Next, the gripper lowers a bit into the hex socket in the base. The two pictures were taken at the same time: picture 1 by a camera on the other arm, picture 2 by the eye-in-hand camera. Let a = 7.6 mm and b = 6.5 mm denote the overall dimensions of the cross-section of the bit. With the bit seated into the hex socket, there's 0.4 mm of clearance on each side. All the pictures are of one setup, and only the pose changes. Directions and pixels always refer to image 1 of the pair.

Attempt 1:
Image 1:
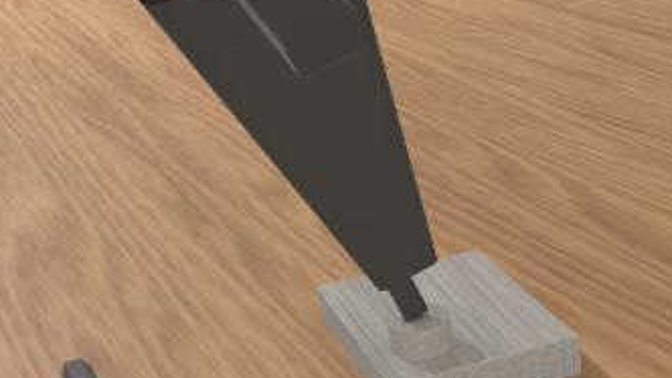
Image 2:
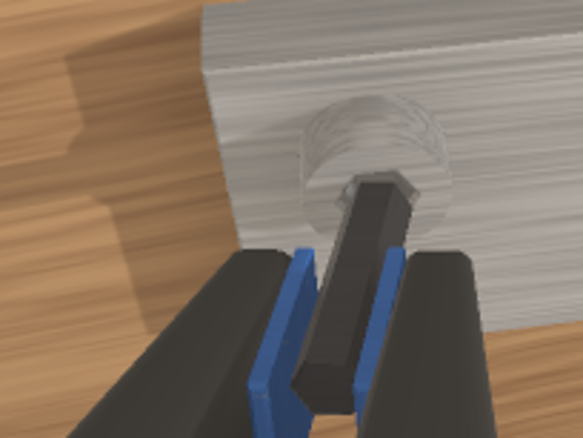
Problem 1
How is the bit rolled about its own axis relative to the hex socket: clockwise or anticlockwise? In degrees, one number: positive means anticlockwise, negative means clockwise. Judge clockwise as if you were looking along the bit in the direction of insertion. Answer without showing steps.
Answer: 0

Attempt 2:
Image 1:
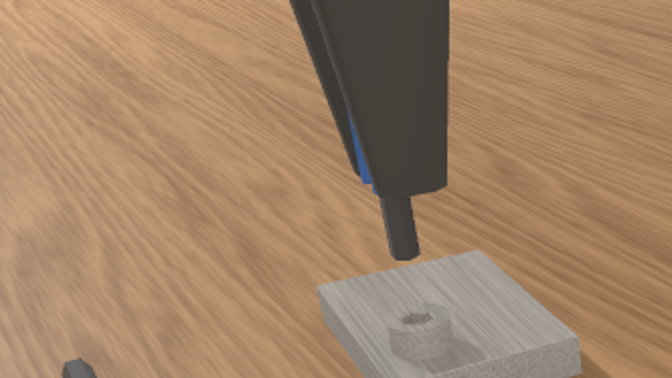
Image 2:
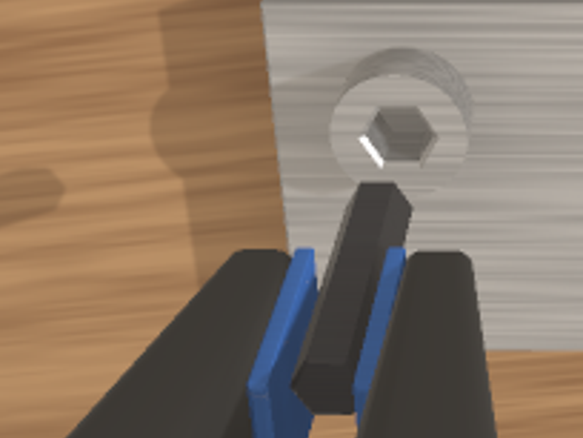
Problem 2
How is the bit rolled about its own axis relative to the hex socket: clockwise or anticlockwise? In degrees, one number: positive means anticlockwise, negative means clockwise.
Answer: 0
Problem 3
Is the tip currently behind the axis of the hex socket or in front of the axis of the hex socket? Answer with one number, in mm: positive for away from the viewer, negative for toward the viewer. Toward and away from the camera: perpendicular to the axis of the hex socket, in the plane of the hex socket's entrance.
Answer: 0

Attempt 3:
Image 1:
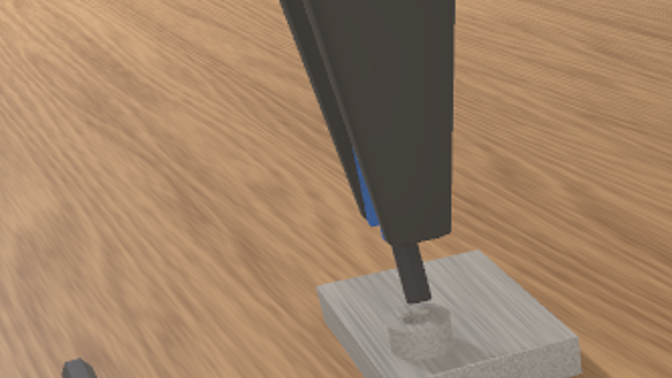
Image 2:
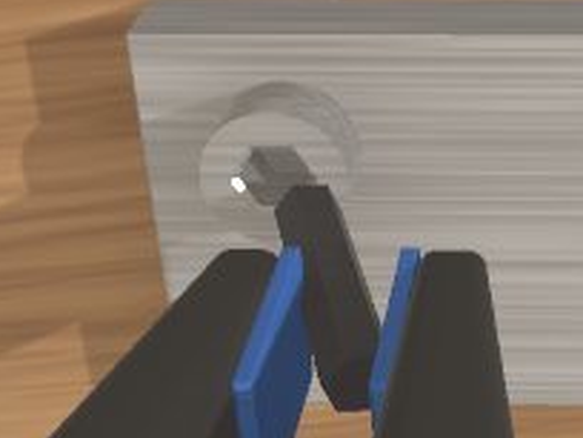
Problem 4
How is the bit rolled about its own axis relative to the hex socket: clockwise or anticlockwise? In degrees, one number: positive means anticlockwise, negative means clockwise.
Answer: -10
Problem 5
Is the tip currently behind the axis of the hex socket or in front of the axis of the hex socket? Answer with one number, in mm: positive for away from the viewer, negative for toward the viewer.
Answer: +4

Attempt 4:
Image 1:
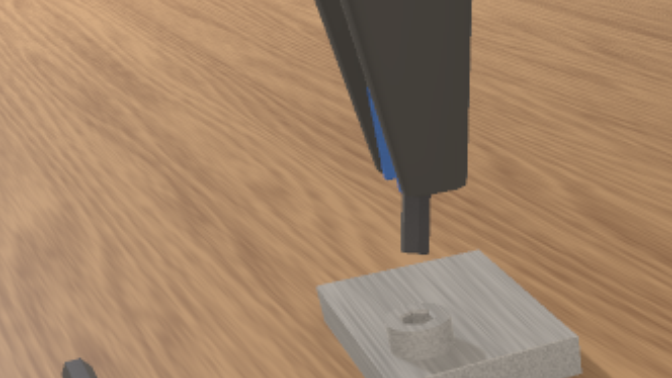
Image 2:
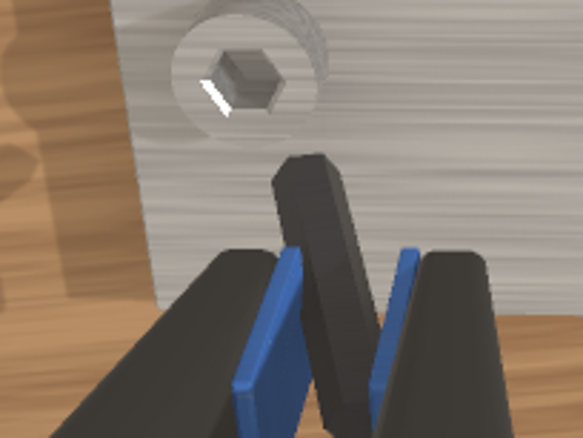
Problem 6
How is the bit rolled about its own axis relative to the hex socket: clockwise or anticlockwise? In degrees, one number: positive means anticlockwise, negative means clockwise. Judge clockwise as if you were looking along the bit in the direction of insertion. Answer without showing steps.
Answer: -4
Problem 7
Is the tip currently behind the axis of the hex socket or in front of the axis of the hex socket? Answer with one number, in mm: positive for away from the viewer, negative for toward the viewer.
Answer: +10

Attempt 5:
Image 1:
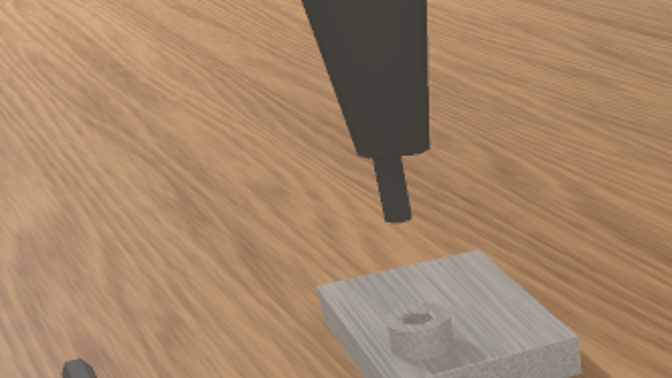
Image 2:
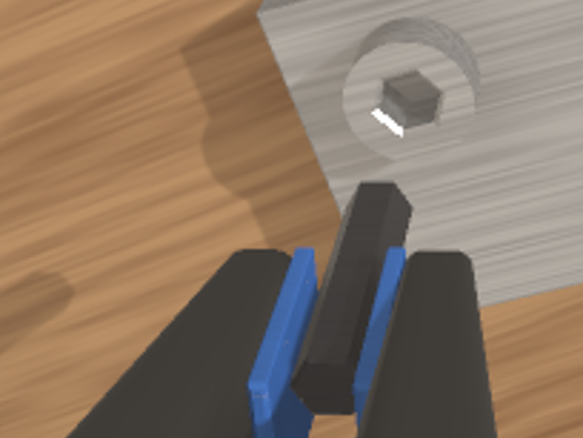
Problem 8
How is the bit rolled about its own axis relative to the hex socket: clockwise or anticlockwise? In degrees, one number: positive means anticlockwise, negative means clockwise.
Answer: -16
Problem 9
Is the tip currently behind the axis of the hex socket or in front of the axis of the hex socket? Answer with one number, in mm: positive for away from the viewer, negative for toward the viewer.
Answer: 0
